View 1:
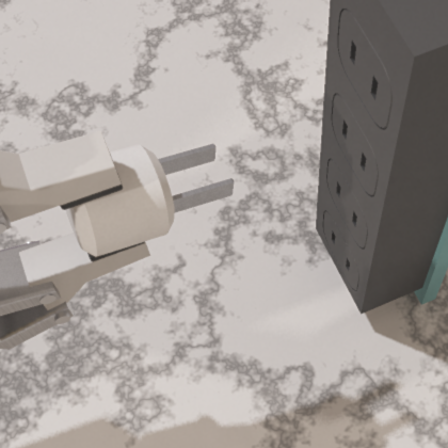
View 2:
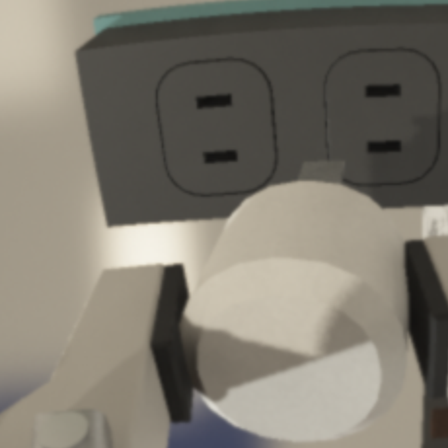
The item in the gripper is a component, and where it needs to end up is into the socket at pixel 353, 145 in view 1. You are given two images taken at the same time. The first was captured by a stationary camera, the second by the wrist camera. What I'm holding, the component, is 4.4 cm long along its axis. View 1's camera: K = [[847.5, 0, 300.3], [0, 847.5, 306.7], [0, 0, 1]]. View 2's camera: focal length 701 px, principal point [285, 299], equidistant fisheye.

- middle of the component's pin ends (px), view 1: [223, 169]
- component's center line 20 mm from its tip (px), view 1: [156, 188]
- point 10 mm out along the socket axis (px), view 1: [324, 157]
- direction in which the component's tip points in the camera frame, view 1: [0.89, -0.32, 0.31]
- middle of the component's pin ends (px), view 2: [327, 201]
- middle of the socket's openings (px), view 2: [383, 119]
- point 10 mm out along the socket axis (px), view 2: [390, 133]
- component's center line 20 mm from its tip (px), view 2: [313, 262]
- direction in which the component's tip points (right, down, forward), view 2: [0.15, -0.53, 0.83]
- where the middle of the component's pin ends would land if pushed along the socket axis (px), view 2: [315, 121]
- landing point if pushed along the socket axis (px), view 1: [357, 117]
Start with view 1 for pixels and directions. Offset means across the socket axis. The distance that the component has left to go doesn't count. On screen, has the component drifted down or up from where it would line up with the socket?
Up
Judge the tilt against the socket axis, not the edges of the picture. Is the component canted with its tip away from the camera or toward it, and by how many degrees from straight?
Tip away from the camera, 8°
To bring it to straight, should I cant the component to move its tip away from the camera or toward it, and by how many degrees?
Tip toward the camera, 8°
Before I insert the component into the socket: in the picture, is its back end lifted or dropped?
Lifted
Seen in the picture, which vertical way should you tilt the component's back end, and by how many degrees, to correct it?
Down, 4°
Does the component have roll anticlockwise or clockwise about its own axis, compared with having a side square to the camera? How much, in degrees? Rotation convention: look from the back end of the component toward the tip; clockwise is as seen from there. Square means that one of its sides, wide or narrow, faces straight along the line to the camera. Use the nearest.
34° anticlockwise
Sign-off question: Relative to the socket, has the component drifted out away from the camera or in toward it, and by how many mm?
In toward the camera, 12.7 mm
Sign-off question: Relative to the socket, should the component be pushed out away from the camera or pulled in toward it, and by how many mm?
Out away from the camera, 12.7 mm
